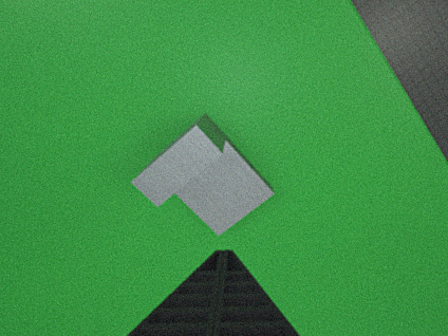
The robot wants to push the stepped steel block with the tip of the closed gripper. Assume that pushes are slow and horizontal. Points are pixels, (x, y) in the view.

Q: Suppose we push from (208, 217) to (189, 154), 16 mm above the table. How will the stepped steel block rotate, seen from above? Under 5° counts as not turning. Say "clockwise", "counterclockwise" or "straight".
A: clockwise
